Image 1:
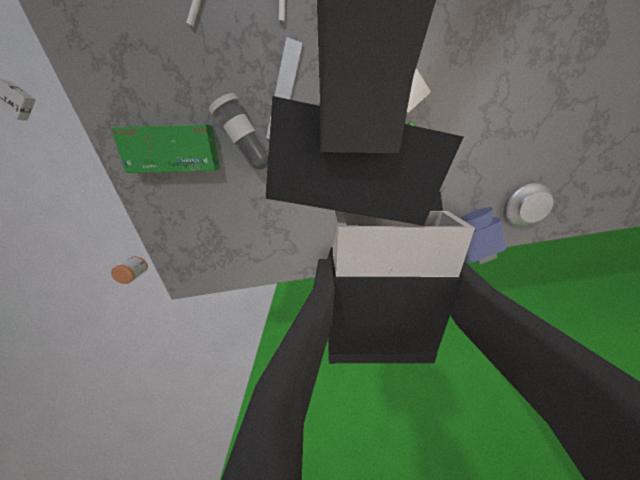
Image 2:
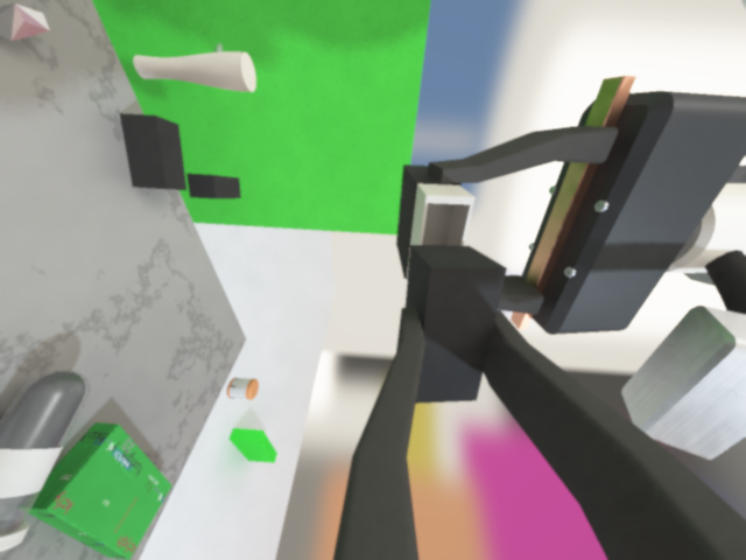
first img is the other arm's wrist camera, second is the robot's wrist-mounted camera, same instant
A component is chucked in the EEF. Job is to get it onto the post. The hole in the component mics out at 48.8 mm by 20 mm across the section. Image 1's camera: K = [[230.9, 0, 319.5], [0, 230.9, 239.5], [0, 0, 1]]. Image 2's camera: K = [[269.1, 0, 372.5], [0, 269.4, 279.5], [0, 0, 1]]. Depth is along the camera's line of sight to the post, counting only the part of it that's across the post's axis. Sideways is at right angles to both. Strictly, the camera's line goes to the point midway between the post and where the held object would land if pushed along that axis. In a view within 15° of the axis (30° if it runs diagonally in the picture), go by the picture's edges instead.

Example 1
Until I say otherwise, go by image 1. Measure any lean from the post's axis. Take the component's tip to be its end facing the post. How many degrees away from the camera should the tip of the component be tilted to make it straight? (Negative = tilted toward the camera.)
-2°

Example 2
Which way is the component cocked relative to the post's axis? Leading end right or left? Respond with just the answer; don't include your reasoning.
left

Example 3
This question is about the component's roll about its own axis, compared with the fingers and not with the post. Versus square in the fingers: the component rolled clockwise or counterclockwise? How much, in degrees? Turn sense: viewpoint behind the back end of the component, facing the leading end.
0 deg

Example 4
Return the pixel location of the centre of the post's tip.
(398, 218)

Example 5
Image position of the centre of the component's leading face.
(343, 200)

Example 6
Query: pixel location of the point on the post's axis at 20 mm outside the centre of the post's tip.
(408, 162)

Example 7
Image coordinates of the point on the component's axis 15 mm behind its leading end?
(353, 158)

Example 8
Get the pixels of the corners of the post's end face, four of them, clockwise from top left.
(334, 209), (447, 210), (474, 227), (338, 226)

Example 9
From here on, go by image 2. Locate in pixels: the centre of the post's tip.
(439, 254)

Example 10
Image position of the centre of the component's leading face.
(432, 304)

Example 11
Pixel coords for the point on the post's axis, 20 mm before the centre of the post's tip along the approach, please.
(452, 279)

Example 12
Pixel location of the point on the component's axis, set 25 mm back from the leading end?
(453, 337)

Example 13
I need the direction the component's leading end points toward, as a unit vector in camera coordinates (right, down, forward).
[-0.09, -0.37, 0.93]

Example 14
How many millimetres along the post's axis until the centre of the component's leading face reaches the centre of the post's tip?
6.3 mm

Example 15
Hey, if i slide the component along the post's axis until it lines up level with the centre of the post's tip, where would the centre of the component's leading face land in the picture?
(429, 296)

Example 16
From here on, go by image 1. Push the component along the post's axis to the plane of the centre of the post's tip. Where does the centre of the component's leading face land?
(342, 216)
